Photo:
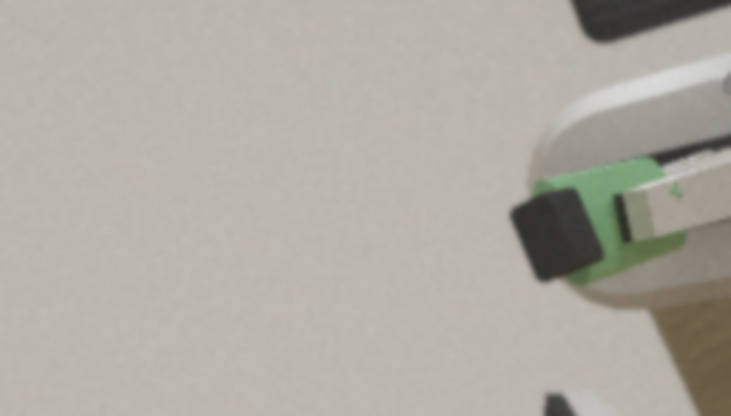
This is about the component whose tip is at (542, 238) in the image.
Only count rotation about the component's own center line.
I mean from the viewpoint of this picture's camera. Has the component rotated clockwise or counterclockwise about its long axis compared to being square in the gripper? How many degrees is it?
counterclockwise, 11.2°
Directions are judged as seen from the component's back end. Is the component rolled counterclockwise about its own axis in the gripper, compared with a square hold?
no
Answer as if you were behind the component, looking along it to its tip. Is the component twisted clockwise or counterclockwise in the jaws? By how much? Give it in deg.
clockwise, 11.2°
